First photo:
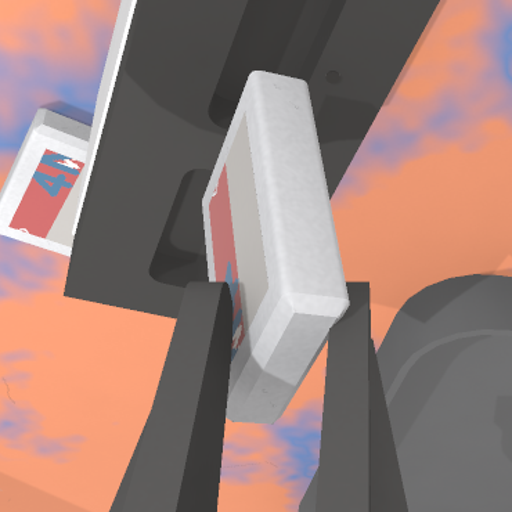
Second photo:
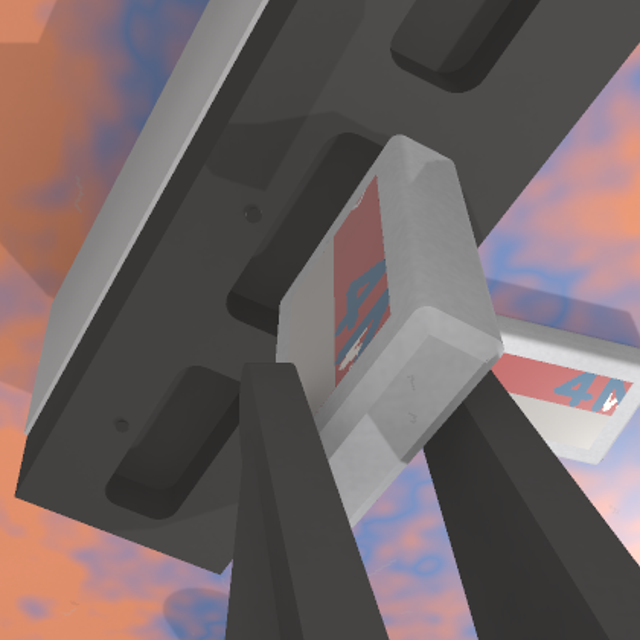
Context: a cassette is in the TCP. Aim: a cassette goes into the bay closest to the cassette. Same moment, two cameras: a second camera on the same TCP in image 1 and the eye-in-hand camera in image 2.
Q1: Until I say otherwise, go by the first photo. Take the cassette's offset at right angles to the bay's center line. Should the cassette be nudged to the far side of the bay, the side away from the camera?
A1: No

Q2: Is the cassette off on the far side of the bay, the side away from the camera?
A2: Yes

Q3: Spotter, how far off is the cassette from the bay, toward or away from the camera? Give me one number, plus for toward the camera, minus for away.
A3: -6.9 mm

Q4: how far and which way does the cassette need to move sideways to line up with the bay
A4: 2.8 mm right

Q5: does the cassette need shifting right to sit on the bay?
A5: yes

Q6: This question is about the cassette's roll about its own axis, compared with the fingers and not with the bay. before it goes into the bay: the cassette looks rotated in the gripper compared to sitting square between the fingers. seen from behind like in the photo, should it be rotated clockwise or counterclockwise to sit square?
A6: counterclockwise

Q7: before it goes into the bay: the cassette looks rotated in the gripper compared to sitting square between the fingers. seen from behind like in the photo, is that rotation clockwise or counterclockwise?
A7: clockwise

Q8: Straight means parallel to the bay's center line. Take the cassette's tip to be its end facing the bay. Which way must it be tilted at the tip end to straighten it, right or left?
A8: right
